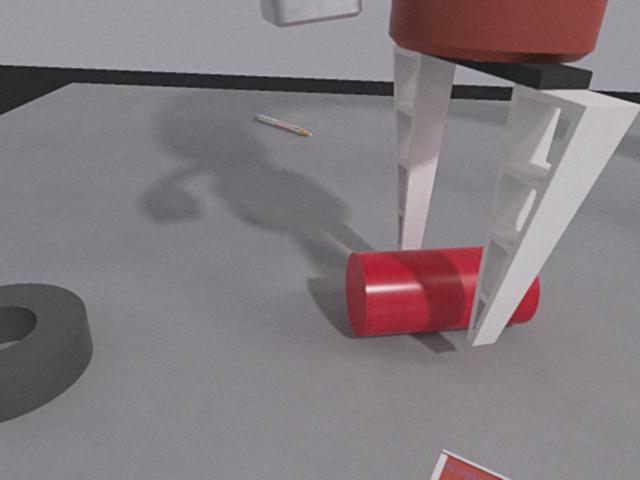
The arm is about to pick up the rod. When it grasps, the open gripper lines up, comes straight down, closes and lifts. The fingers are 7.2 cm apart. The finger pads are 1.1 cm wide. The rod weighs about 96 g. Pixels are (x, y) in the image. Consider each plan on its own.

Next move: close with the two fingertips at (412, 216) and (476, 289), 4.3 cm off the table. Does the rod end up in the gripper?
No.

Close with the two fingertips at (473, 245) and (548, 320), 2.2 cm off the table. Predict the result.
It's held firmly, and lifts cleanly.

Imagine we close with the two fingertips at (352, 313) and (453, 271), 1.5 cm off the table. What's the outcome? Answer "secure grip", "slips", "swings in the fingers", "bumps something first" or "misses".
bumps something first

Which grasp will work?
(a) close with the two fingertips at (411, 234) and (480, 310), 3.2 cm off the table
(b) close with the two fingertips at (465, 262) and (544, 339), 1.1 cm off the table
(b)

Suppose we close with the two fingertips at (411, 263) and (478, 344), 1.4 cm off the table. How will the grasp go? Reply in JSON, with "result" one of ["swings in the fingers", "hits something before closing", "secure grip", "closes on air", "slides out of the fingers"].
{"result": "secure grip"}

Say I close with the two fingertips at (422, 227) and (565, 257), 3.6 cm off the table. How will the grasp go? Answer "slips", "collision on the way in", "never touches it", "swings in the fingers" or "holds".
slips
